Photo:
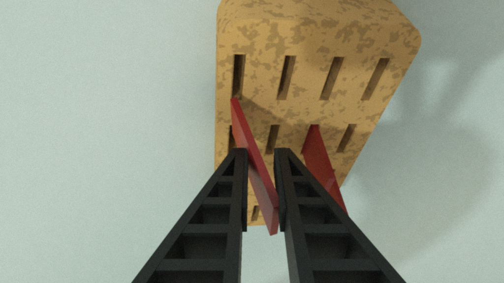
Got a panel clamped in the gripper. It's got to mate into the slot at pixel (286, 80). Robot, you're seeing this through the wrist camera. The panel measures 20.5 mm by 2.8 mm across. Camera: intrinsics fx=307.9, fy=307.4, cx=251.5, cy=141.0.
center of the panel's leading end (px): x=234, y=116
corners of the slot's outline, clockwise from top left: x=285, y=56, x=296, y=56, x=286, y=101, x=276, y=101
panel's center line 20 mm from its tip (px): x=248, y=152
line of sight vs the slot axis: 40°
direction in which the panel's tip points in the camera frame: [-0.30, -0.74, 0.60]
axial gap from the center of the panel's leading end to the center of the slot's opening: 4.4 mm
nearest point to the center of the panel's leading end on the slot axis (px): x=288, y=87
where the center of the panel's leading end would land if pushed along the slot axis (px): x=233, y=108
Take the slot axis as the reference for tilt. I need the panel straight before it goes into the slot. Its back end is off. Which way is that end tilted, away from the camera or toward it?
Away from the camera.
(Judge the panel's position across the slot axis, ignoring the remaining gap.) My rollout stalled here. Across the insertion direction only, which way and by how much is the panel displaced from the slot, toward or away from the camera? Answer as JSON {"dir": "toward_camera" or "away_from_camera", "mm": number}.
{"dir": "away_from_camera", "mm": 9.5}
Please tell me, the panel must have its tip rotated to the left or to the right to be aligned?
To the right.
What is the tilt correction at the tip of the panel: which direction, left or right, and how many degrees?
Right, 11°
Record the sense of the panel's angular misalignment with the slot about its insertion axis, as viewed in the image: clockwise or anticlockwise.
anticlockwise
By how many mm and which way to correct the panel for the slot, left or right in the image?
23.4 mm right
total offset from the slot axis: 25.2 mm
